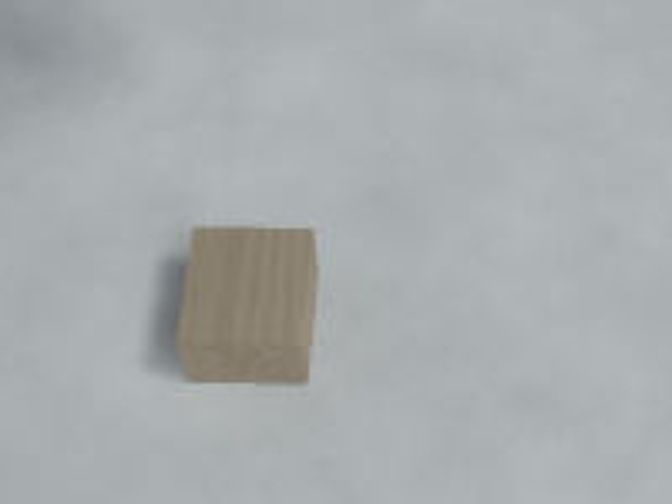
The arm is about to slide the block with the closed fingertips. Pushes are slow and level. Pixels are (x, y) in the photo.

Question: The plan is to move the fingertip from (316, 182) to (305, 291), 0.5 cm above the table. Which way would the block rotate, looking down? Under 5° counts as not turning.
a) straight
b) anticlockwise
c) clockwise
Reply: c
